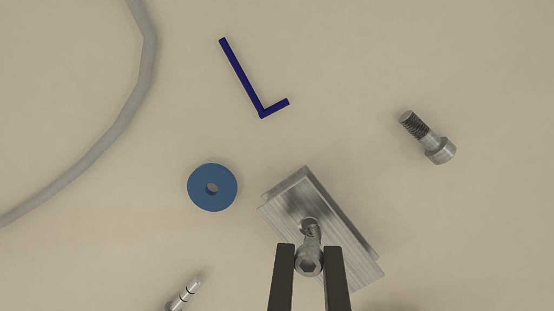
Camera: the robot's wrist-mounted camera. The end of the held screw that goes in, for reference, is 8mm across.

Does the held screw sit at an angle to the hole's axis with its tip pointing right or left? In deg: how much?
6 deg right
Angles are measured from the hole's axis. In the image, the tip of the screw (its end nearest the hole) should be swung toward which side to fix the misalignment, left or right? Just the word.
left
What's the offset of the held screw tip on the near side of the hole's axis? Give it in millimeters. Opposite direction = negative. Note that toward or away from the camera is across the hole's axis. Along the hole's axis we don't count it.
-1.1
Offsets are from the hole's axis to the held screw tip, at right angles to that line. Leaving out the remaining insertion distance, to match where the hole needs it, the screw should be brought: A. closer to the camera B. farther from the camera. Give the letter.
A
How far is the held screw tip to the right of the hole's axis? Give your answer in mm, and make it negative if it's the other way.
2.2
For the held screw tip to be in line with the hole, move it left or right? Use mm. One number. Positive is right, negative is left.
-2.2
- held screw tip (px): (314, 230)
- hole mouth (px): (309, 226)
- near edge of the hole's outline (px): (309, 219)
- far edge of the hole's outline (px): (309, 233)
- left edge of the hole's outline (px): (301, 226)
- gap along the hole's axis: 2.0 mm
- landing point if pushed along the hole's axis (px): (314, 228)
